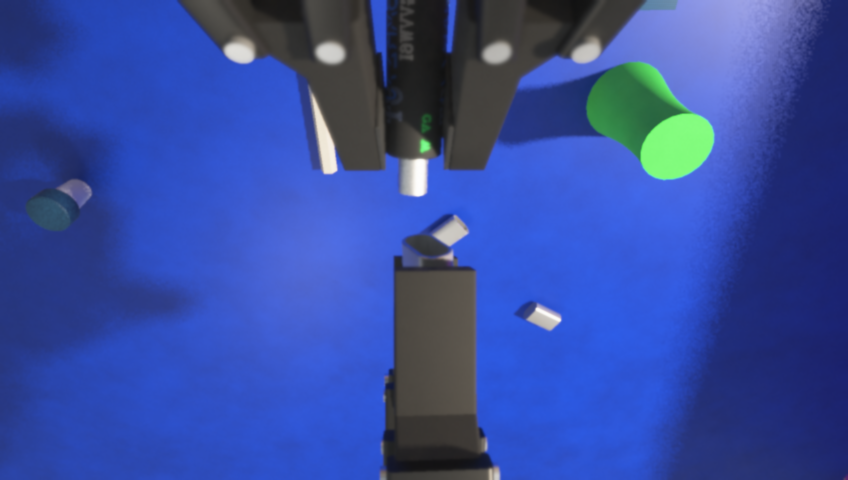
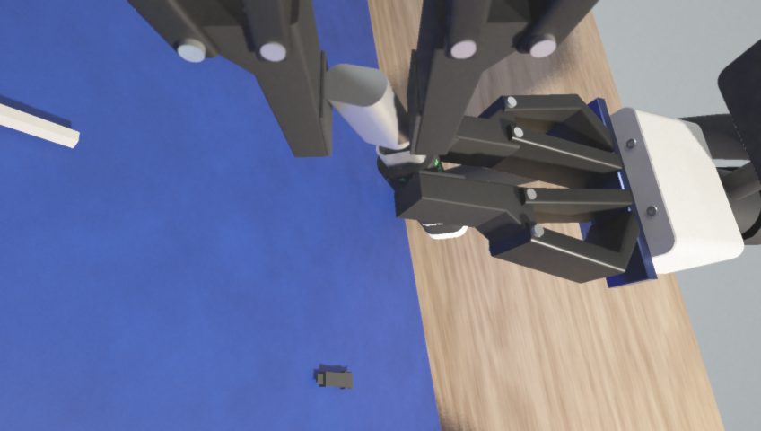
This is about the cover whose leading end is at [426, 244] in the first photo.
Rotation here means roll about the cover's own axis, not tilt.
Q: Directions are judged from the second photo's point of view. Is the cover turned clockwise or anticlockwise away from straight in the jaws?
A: clockwise
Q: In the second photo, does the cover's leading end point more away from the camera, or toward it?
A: away
